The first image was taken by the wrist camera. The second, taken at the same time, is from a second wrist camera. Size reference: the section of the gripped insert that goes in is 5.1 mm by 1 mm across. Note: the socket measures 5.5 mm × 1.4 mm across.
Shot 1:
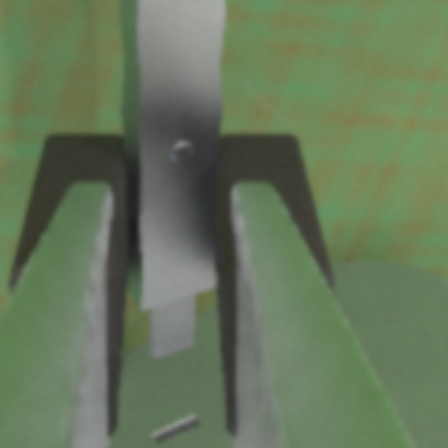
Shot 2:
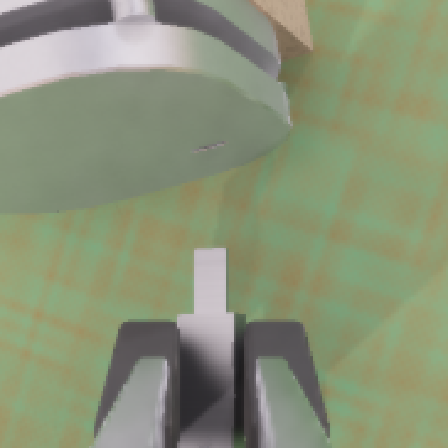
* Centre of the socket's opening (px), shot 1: (176, 429)
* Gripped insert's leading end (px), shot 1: (172, 349)
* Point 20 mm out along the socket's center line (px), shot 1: (147, 315)
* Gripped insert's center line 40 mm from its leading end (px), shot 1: (172, 54)
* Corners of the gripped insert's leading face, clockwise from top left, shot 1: (149, 353), (190, 340), (194, 345), (153, 359)
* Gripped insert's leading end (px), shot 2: (211, 248)
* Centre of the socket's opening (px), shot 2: (208, 147)
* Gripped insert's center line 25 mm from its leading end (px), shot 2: (211, 421)
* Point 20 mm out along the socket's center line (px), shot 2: (230, 279)
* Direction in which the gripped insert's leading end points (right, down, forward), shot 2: [0.00, -1.00, 0.06]
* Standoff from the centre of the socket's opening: 15.4 mm
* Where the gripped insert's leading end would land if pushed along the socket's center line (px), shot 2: (194, 146)
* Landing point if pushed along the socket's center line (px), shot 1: (193, 436)
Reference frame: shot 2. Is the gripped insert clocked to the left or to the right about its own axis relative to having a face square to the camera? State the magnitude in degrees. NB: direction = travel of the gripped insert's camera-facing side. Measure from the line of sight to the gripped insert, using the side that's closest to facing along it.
Unclear from this view: somewhere between 34° left and 1° left. I'd look again from closer, or from another side.
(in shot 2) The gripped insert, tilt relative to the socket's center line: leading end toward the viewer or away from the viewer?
Toward
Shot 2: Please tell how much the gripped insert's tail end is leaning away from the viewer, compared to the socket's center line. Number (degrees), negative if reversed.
3
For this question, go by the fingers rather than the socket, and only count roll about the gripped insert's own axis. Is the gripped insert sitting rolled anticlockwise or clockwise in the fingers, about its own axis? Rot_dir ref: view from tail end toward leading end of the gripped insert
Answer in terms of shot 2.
Anticlockwise
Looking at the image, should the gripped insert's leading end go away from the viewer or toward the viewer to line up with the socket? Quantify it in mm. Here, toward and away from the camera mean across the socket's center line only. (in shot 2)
Away, 1.3 mm
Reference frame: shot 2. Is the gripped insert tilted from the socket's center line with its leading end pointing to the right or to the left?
Right
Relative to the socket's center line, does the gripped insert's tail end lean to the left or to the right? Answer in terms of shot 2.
Left
